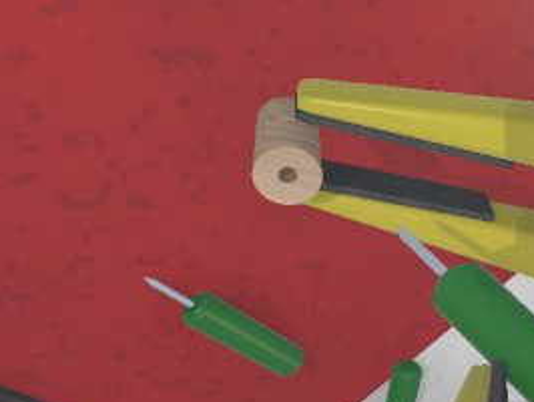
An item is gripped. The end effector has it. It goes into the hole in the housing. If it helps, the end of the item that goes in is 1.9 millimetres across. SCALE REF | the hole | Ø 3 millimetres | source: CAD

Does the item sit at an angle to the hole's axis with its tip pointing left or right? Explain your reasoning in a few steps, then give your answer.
Tip at [395, 225]
30 mm back along its center line: [506, 333]
If it were straight, that would be at [416, 325]
The difference has a component of 96.1 px right
At about 6.53 px/mm, that's 96.1 / 6.53 = 14.7 mm
Its tail end leans asin(14.7 / 30) = 29° that way, so its tip points left
=> left
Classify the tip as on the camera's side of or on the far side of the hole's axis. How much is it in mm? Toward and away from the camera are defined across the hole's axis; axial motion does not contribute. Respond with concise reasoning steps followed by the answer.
Tip at [395, 225], hole at [287, 176]
Gap along the axis ≈ 11.7 mm
Pushed straight in, it lands at [388, 195]
Its miss has a component of 24.6 px away from the camera
Scale that way ≈ 4.92 px/mm
Offset = 24.6 / 4.92 = 5.0 mm
=> 5.0 mm to the far side
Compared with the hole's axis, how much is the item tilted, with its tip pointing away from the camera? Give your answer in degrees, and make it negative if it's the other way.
-17
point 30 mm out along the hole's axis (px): [287, 266]
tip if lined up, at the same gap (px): [287, 207]
